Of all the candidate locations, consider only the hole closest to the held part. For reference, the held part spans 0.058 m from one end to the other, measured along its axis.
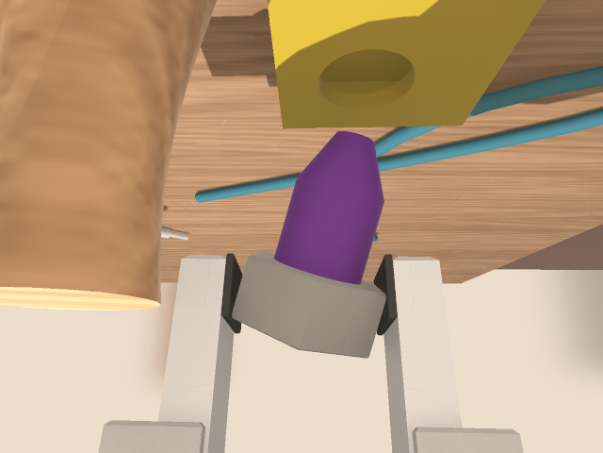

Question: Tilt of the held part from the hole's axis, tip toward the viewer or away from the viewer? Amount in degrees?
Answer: 14.4° toward

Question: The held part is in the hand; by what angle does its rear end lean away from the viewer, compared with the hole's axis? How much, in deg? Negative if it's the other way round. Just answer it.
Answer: 14.4

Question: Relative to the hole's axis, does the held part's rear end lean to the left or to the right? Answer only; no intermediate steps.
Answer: Left

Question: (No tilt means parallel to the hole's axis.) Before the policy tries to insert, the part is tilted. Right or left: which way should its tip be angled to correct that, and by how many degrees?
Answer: Left, 18.6 degrees

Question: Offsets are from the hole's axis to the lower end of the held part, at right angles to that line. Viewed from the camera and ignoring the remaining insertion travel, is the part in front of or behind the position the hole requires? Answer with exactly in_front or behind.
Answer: behind

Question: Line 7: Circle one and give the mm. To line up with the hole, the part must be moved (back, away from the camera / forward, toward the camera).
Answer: Forward, toward the camera, 4.4 mm

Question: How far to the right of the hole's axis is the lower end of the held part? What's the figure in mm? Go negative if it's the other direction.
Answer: -3.8

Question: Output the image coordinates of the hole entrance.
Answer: (365, 82)

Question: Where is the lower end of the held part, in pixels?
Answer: (355, 137)

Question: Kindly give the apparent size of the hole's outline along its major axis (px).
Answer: 98

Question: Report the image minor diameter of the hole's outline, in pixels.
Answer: 58

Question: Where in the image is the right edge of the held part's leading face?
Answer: (374, 142)

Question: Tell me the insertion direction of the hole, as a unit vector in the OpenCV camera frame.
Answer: [0.00, -0.96, 0.28]

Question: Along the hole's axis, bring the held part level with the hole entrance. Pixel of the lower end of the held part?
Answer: (353, 92)

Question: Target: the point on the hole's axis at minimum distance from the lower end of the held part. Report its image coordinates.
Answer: (368, 129)
